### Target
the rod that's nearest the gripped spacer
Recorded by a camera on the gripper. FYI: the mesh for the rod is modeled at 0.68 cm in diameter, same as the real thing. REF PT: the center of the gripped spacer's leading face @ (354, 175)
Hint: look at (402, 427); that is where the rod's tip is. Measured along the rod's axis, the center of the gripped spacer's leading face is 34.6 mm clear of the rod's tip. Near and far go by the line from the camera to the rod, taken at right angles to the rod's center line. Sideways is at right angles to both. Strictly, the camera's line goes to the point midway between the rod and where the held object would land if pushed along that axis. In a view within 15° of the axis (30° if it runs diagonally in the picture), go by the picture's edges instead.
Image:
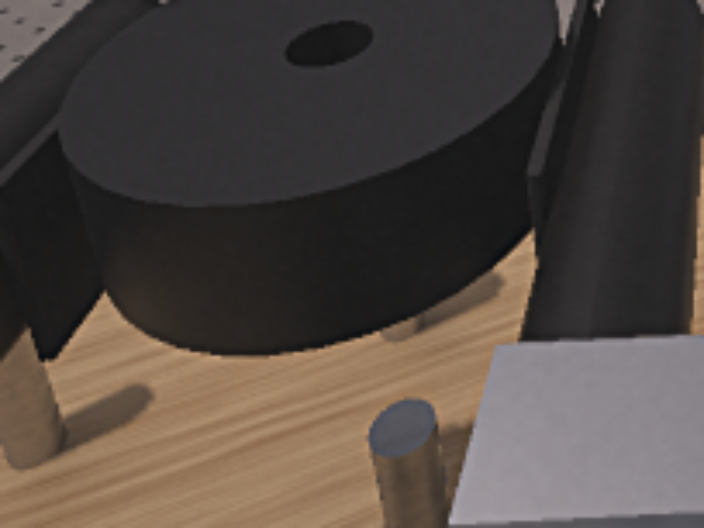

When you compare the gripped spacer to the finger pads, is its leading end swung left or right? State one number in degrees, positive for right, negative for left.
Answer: 0
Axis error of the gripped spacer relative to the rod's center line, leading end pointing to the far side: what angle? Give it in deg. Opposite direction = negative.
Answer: 0
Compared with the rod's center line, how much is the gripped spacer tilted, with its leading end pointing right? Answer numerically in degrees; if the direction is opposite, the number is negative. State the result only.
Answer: 0
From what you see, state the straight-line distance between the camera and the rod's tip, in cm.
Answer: 13.5 cm
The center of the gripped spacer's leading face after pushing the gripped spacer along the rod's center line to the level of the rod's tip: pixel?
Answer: (402, 436)
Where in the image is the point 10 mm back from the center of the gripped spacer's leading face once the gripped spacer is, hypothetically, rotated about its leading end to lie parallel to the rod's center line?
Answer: (338, 86)
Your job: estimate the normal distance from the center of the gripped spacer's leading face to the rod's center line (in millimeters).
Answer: 1.2 mm
